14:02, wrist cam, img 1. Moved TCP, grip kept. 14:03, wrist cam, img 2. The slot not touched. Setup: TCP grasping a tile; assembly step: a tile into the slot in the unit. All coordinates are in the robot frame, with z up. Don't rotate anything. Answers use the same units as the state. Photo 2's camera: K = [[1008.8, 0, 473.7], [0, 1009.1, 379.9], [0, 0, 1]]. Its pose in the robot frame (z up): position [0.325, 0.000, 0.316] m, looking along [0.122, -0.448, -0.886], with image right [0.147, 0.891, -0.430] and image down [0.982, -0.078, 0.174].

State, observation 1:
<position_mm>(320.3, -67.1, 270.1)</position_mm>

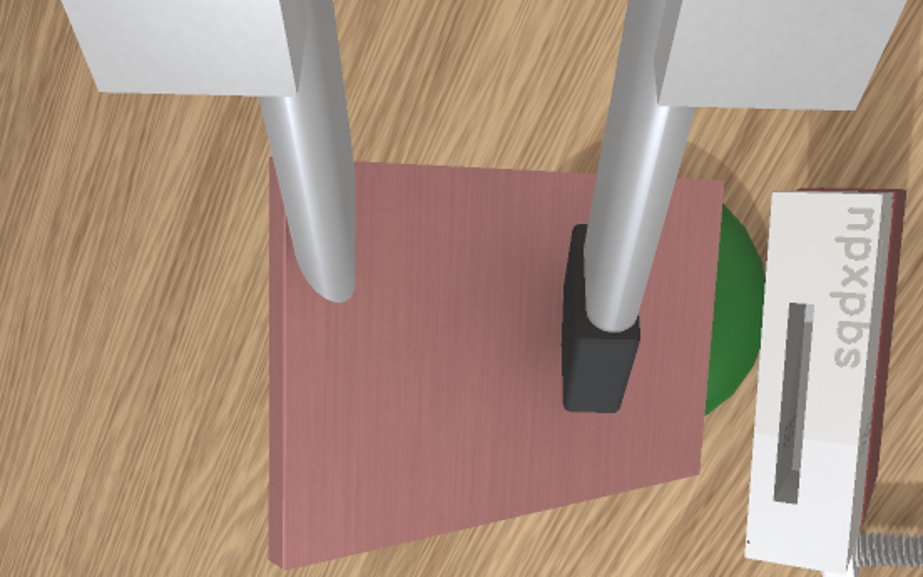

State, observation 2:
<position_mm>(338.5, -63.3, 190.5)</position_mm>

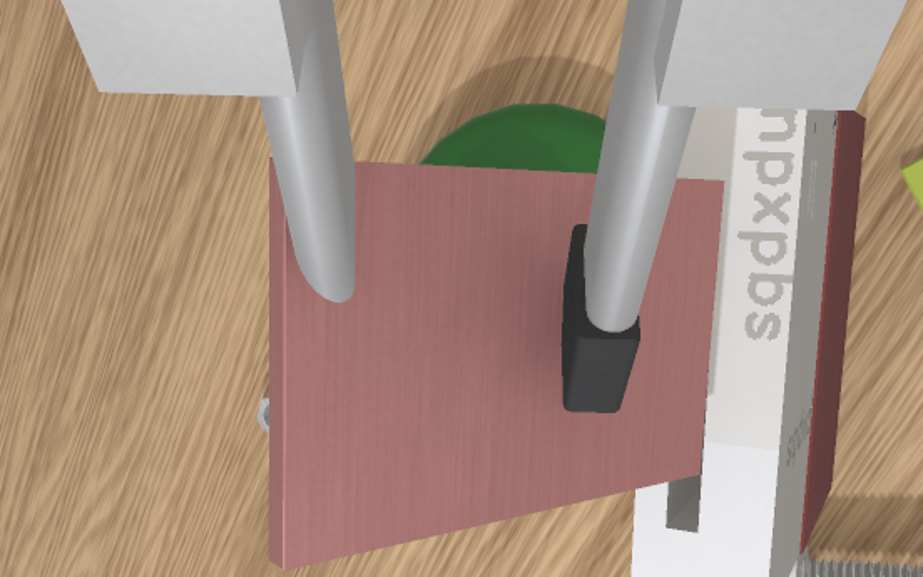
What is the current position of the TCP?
(338.5, -63.3, 190.5)
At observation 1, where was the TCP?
(320.3, -67.1, 270.1)
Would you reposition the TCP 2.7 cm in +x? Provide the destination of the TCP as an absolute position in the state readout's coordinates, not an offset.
(365.5, -63.3, 190.5)
